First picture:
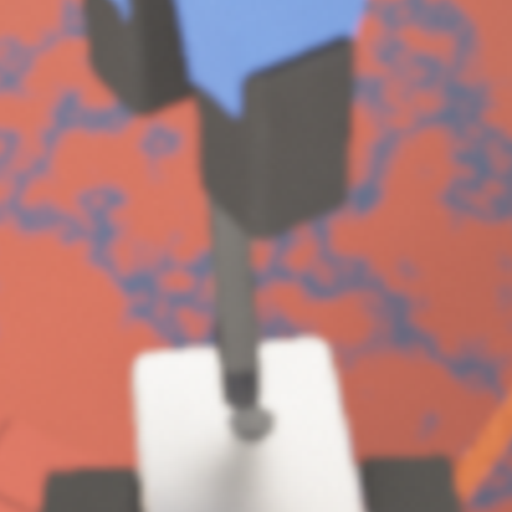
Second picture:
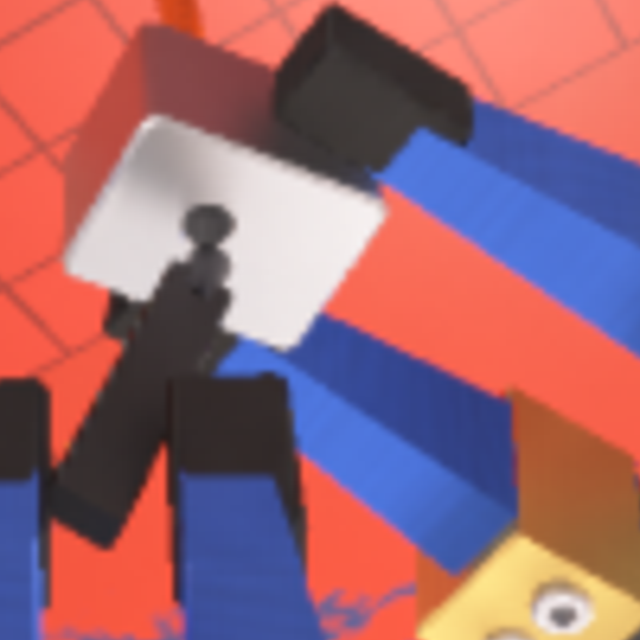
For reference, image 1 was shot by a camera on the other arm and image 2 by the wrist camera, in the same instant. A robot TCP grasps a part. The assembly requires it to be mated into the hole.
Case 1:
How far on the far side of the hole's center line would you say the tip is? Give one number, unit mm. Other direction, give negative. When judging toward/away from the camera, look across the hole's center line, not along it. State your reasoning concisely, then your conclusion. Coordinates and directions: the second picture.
The second picture: tip at x=210, y=262, hole at x=208, y=225
The first picture: tip at x=242, y=399, hole at x=252, y=421
Let g be the gap along the axis, d the offset away from the second picture's camera, and s the offset to the right in the second picture
s ≈ -0.1 mm
In the second picture it looks 3.2 mm out along the axis: 0.62 g + 0.79 d = 3.2
In the first picture it looks 2.0 mm out along the axis: 0.64 g - 0.47 d - 0.61 s = 2.0
Solving: g = 3.8 mm, d = 1.1 mm
So: 1.1

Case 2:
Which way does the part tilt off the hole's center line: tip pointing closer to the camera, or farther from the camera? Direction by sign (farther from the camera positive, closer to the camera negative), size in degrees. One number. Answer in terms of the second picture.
10

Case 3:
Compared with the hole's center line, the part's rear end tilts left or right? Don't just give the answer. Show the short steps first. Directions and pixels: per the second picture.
Tip at x=210, y=262
30 mm back along its center line: x=108, y=461
If it were straight, that would be at x=233, y=512
The difference has a component of 119.1 px left
At about 13.34 px/mm, that's 119.1 / 13.34 = 8.9 mm
Its rear end leans asin(8.9 / 30) = 17° that way, so its tip points right
So: left
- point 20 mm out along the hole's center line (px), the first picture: x=251, y=266
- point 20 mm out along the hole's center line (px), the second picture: x=222, y=377
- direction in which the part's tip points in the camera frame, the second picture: [0.29, -0.47, 0.83]
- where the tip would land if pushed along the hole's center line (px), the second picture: x=207, y=235
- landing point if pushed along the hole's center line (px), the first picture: x=242, y=426

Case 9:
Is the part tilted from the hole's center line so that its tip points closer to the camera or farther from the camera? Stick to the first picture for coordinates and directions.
closer

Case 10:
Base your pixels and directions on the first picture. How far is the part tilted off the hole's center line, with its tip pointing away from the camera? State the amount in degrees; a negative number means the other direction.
-19

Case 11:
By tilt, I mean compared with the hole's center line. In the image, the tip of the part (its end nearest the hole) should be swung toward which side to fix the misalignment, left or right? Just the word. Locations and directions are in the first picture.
left

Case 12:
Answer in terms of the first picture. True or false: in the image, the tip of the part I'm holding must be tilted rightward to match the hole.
False
